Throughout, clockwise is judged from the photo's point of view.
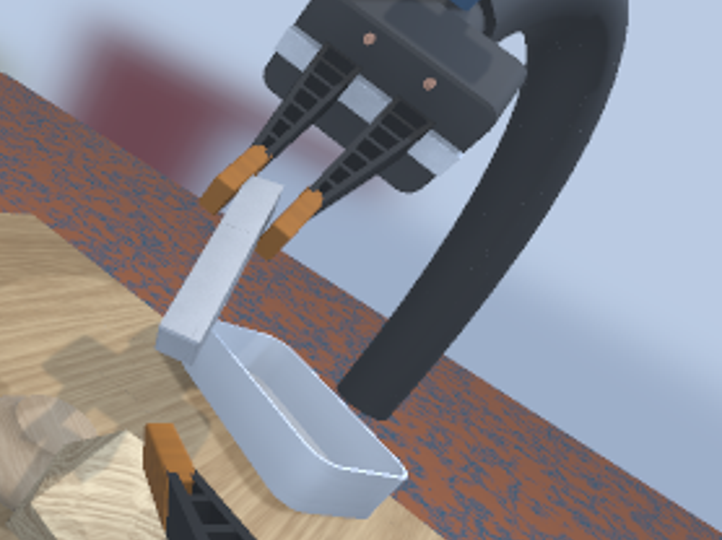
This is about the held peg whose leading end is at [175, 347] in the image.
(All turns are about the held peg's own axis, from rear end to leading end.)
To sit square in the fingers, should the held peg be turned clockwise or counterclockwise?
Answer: Clockwise
